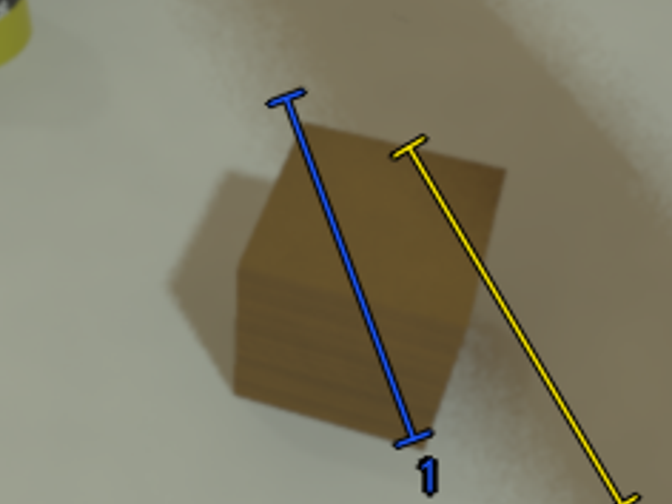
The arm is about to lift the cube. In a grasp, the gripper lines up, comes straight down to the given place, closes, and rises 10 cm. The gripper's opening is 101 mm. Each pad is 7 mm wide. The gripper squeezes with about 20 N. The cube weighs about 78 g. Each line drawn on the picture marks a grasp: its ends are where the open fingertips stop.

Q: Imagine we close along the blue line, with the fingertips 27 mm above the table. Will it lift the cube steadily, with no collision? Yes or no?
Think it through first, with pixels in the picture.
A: Open fingertips: [286, 97] and [413, 438]
Way in: clear.
The fingers overlap it by 17 mm from their tips.
Width at the pads: 54 mm
Once gripped, the pads press on it about 25° from head-on.
Weight: about 78 g
Center of mass: [363, 287], 4 mm horizontally from the middle of where it's gripped
The pads can hold that.
Answer: Yes
